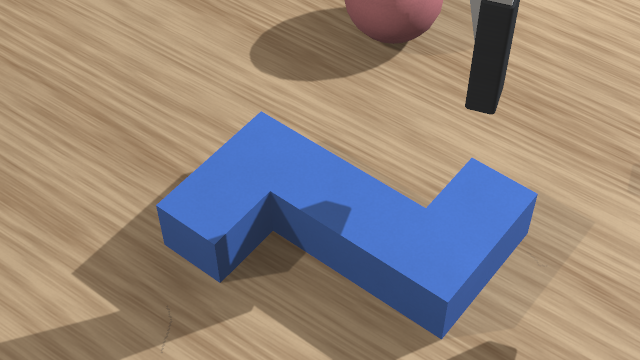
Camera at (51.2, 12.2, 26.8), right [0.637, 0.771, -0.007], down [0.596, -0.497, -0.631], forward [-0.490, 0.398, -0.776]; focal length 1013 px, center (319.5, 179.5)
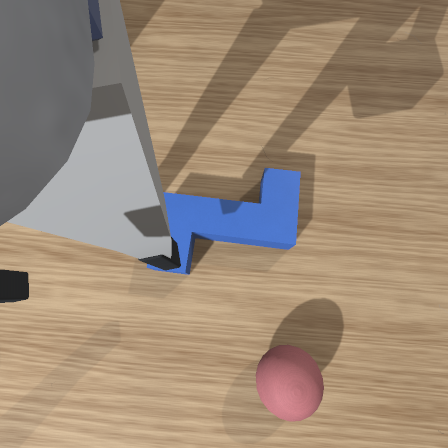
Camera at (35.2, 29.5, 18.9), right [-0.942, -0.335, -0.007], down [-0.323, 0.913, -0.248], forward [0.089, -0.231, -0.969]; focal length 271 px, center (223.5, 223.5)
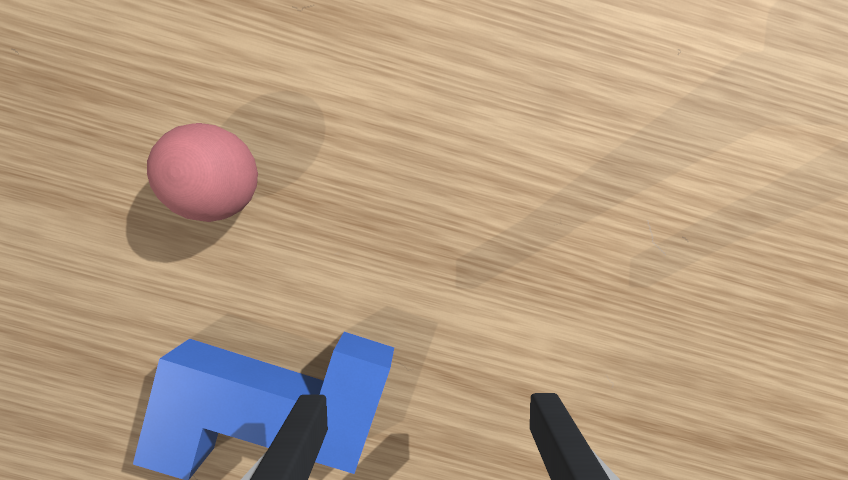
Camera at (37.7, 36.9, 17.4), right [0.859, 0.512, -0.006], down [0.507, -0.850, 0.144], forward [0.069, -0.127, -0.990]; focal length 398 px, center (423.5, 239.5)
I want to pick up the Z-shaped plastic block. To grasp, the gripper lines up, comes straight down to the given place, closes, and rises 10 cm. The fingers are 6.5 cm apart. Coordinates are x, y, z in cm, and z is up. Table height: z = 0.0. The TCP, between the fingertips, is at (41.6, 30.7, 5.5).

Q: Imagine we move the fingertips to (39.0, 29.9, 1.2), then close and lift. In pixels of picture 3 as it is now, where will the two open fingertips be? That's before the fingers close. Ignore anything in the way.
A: (291, 341) and (443, 340)

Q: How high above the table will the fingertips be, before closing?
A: 1.2 cm

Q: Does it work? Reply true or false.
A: false
